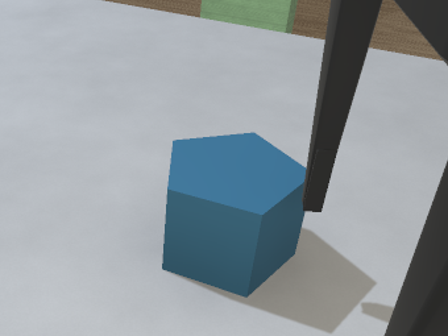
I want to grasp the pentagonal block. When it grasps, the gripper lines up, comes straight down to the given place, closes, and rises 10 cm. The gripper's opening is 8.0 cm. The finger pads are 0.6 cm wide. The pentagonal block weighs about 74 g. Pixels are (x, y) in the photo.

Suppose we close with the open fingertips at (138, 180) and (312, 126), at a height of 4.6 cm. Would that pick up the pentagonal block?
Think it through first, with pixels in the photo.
Way in: clear.
Between the pads: nothing. They close 0.6 cm short of it.
Answer: No
